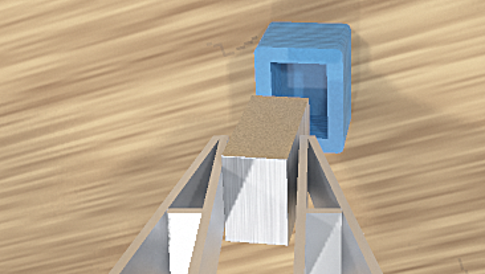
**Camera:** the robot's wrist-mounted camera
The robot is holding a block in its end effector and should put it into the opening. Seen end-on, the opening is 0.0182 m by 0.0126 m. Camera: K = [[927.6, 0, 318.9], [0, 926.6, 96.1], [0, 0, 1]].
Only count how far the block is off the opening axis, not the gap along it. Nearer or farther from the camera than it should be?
nearer
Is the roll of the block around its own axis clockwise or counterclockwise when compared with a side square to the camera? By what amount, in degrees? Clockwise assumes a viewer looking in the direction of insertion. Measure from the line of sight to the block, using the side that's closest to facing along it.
Counterclockwise, 20 degrees
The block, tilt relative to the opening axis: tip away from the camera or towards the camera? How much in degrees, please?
0 degrees
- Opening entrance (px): [299, 101]
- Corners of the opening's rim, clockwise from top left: [270, 62], [326, 64], [328, 138], [273, 136]
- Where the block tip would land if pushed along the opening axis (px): [300, 86]
